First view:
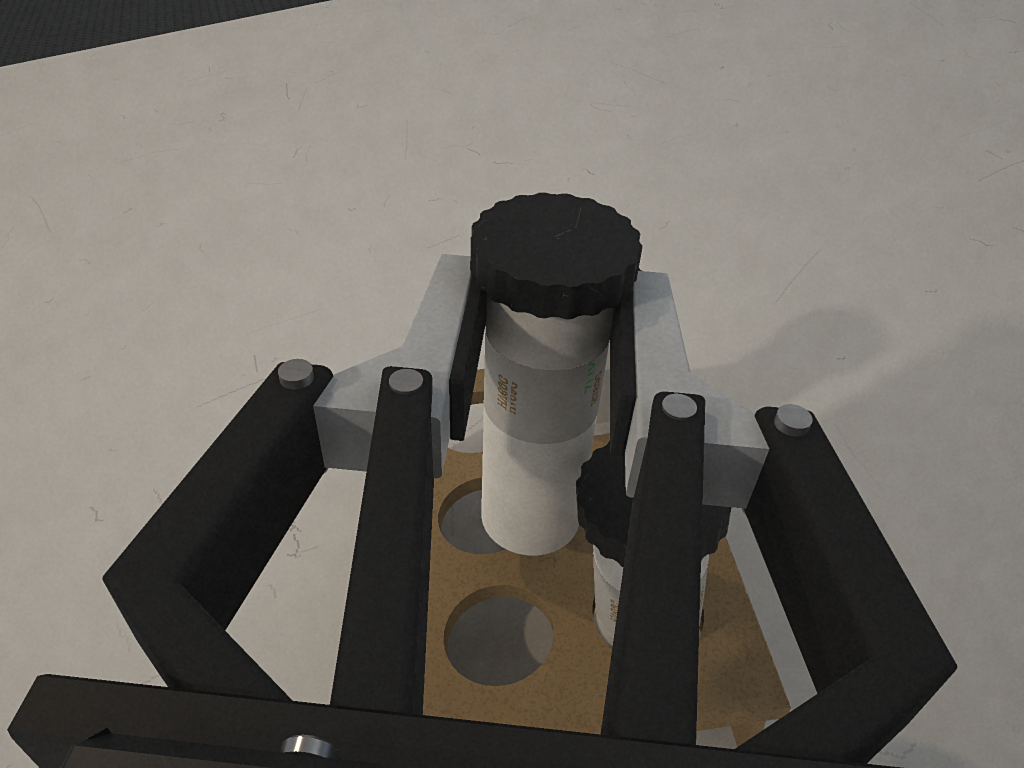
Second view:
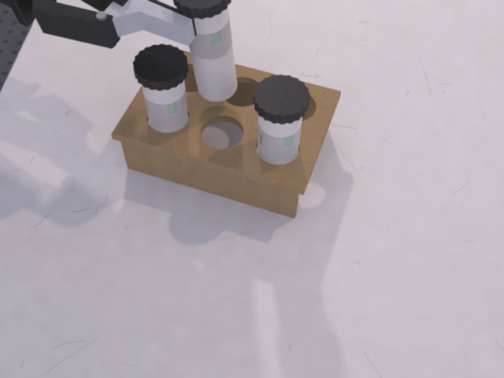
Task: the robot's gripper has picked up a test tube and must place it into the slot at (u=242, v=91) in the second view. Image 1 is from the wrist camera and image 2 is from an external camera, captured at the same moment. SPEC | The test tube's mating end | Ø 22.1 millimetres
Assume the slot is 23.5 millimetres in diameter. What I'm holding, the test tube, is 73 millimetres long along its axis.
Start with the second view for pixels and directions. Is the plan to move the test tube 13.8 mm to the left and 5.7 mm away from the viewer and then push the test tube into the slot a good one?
Not yet. That move goes the wrong way. Tilt the test tube's rear end 4 degrees to the right and 7 degrees away from the viewer, pivoting on its bottom. Move the test tube 13.8 mm to the right and 5.7 mm away from the viewer. Then slide it straight in.
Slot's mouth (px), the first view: (485, 513)
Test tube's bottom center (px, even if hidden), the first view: (530, 516)
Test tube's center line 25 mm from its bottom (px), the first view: (537, 440)
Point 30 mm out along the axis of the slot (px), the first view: (469, 427)
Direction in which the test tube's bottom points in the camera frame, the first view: [-0.04, 0.73, 0.68]
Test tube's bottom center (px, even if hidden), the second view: (217, 86)
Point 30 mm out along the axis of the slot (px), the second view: (242, 52)
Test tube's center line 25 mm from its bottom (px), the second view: (212, 57)
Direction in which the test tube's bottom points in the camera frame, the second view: [0.05, 0.47, 0.88]
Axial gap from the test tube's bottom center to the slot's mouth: 10.2 mm
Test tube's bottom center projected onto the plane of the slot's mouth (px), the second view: (218, 99)
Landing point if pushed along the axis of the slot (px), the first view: (533, 543)

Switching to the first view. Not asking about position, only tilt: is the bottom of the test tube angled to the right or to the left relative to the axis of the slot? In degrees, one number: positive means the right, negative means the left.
-8

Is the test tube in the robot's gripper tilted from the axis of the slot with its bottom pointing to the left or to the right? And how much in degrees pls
8 degrees left
